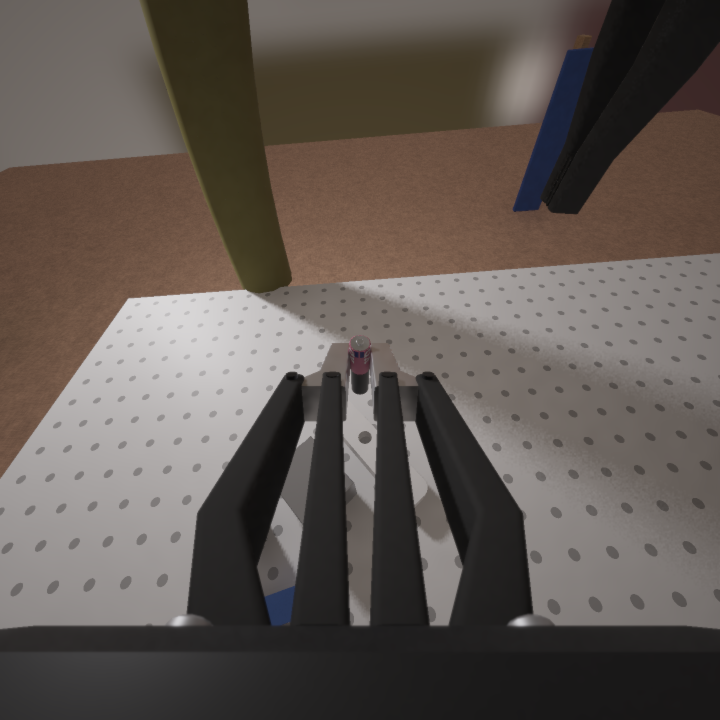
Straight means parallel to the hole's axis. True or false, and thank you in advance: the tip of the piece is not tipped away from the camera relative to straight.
False
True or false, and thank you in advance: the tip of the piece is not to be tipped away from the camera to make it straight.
True
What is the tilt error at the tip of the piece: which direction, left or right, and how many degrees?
Left, 2.9°
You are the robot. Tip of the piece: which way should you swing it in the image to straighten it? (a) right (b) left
a
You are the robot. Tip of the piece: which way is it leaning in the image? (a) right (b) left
b
